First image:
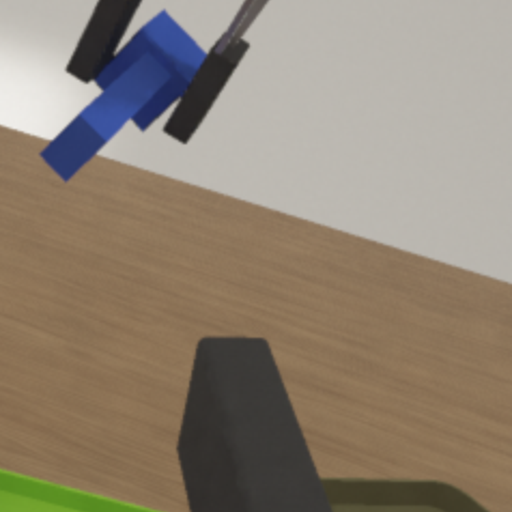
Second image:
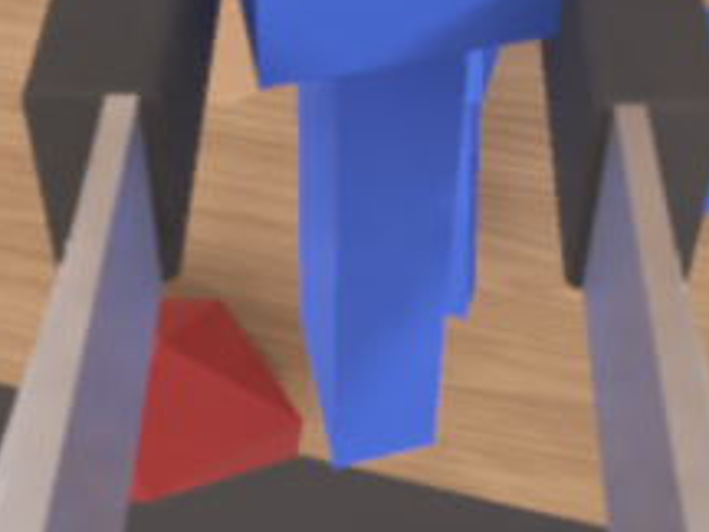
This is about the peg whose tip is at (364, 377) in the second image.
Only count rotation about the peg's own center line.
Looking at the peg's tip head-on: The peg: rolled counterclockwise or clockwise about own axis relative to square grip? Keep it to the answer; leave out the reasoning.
Clockwise
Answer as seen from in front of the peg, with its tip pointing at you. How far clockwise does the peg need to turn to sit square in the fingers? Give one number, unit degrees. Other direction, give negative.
-15
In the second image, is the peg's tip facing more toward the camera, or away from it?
Away
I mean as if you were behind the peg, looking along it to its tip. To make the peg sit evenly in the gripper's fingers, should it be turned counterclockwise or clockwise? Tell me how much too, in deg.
15 deg clockwise
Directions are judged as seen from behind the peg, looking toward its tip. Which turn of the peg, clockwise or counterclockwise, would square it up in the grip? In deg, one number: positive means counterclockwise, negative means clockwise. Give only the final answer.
-15
